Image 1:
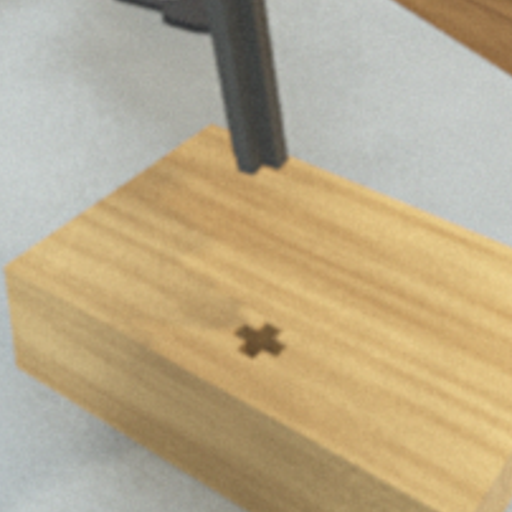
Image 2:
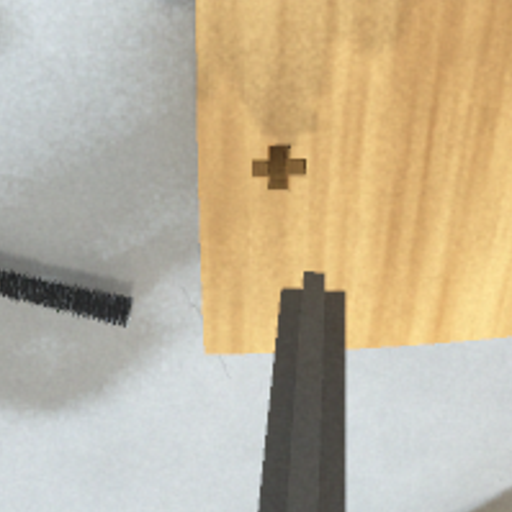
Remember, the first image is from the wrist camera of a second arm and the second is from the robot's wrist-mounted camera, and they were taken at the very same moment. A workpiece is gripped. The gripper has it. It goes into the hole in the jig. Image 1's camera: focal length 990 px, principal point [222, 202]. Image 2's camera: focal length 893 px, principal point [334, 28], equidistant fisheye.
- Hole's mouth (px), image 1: [260, 339]

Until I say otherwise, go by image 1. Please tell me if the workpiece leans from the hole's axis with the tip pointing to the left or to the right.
Right
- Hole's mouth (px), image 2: [279, 168]
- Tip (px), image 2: [313, 298]
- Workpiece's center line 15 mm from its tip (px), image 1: [247, 80]
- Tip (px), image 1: [260, 158]

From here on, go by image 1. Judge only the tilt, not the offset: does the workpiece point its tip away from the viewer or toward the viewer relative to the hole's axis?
Away

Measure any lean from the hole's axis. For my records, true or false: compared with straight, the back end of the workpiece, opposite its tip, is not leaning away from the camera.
True
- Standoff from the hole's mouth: 37 mm
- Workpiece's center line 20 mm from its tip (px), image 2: [308, 391]
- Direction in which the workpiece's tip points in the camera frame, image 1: [0.16, 0.77, 0.62]

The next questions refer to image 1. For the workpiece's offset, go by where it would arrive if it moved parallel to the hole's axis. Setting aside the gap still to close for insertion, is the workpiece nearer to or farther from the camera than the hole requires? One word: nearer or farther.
farther

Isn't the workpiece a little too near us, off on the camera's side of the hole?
No
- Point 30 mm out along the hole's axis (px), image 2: [295, 283]
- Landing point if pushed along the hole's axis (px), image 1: [249, 326]
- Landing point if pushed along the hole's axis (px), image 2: [288, 152]

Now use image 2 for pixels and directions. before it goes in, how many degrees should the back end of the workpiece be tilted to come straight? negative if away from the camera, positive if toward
-9°

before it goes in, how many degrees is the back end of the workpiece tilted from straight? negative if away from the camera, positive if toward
+9°
